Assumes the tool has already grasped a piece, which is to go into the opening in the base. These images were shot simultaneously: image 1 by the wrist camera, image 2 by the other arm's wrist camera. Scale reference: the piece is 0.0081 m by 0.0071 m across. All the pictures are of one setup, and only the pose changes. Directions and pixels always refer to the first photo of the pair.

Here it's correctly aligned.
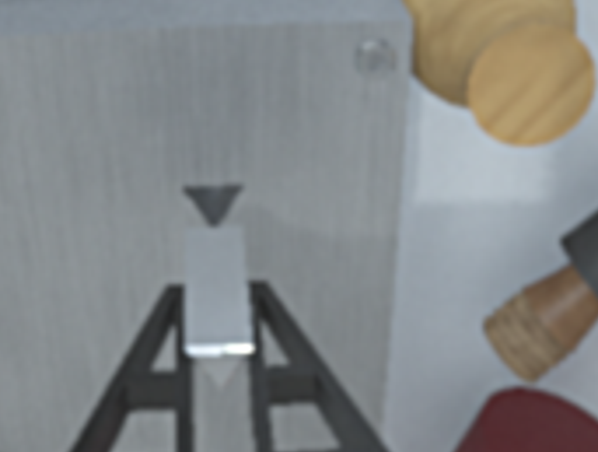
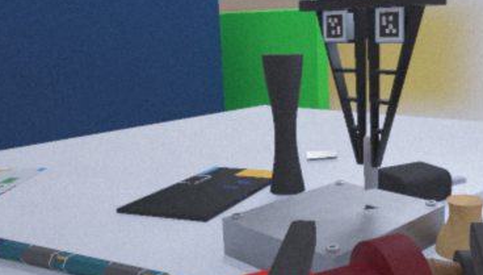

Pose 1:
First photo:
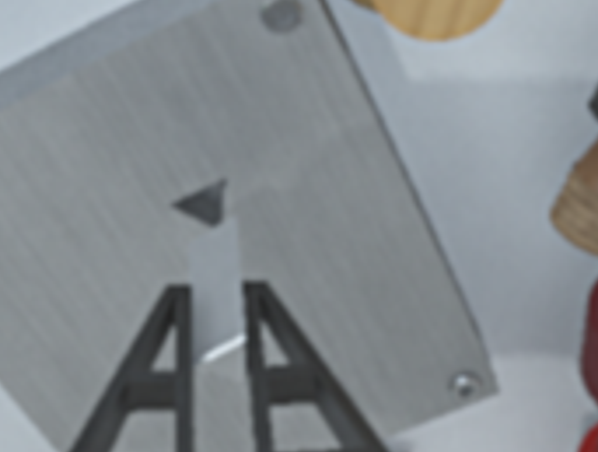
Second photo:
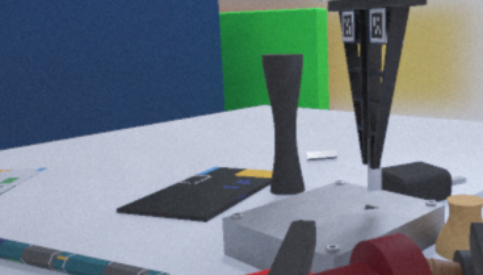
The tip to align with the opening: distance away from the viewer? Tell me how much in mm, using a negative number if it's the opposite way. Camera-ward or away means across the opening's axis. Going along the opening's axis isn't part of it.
0.7
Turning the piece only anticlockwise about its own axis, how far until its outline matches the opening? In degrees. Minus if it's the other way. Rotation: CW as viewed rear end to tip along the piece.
-6
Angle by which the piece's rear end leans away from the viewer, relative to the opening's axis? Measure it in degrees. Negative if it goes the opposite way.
0
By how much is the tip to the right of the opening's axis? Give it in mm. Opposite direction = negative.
2.3
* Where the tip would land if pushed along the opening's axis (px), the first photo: (220, 202)

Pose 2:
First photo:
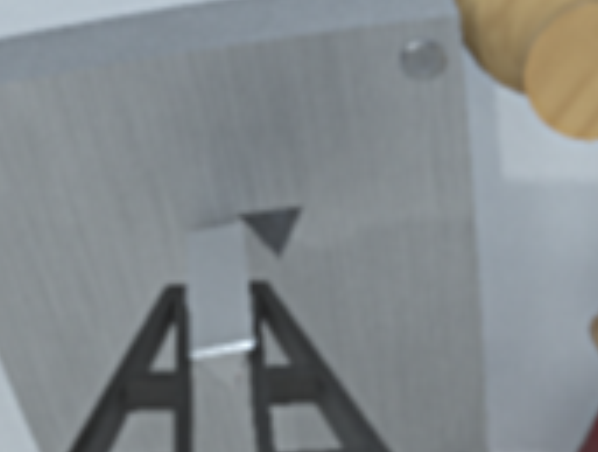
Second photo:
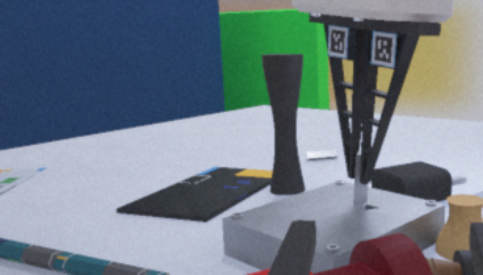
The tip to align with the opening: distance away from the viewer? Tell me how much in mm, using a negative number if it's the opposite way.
-2.2
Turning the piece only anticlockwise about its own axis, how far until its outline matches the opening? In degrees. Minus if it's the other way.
-1
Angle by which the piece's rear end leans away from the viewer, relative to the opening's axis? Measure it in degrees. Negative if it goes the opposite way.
-1
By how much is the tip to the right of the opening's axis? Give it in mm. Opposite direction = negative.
-7.7
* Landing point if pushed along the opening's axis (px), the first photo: (219, 235)

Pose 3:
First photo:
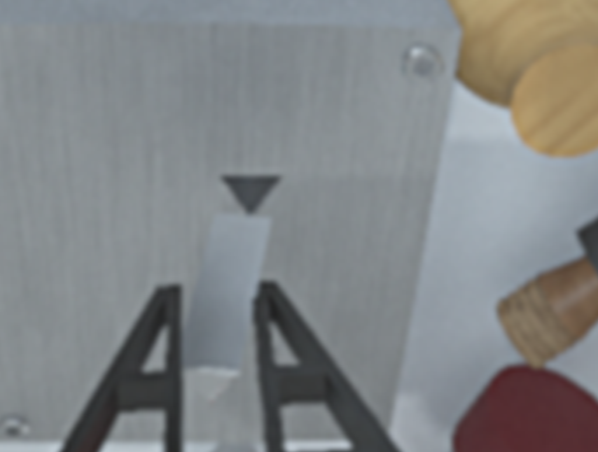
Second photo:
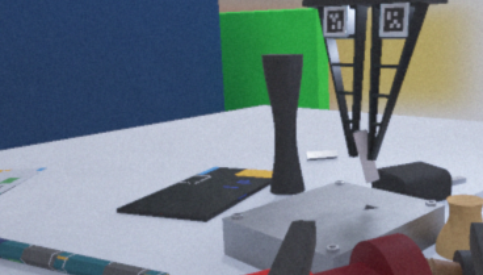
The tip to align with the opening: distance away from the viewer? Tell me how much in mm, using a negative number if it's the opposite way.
3.6
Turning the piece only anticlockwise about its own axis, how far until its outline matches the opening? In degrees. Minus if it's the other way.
-3
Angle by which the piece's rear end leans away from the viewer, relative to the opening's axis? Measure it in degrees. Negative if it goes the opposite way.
6
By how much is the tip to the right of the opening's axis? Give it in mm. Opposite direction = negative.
-1.4
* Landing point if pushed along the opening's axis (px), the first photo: (240, 172)

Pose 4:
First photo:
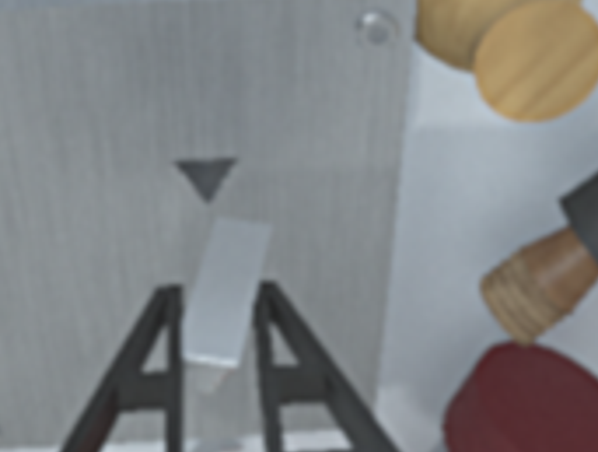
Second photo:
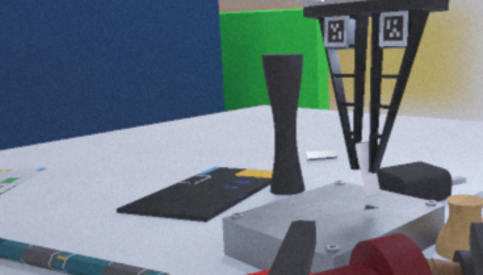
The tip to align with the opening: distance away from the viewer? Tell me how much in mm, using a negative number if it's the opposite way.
-4.4
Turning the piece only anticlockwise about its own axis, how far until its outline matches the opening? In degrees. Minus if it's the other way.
3
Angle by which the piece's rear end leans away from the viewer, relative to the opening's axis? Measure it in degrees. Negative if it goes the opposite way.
-1
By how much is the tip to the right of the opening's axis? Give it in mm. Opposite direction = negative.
4.7
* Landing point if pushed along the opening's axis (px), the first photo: (239, 196)

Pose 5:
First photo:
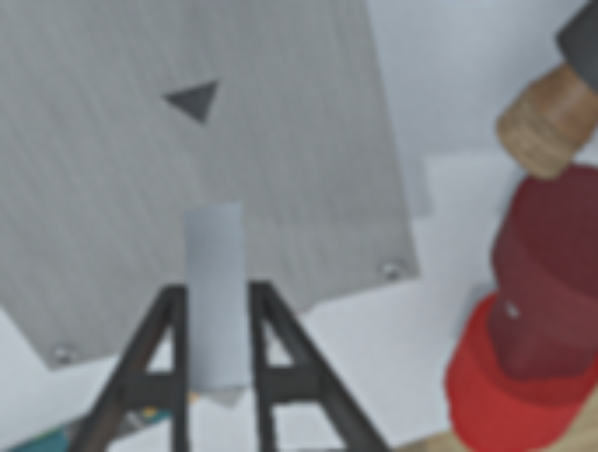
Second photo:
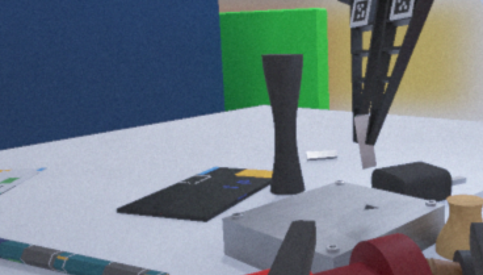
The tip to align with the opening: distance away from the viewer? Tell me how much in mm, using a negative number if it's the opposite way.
-1.3
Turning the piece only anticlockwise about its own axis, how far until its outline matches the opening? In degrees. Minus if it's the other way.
3
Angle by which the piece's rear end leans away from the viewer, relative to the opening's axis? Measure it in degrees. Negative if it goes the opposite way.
7
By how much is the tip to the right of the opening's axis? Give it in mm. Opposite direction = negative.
0.8
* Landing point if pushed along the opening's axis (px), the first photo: (200, 107)
